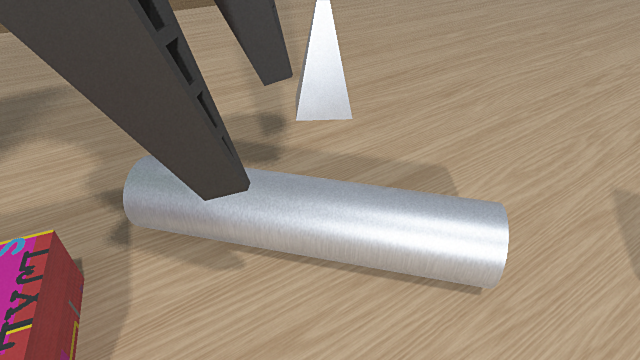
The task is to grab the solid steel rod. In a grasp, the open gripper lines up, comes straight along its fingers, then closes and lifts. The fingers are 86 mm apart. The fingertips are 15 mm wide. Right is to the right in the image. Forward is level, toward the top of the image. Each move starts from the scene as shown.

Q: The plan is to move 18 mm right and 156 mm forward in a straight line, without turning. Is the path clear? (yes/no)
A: no

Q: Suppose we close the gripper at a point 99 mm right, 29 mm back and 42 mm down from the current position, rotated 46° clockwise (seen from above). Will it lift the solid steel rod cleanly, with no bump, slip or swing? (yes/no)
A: no

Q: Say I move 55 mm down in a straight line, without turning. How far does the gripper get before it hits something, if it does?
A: All the way
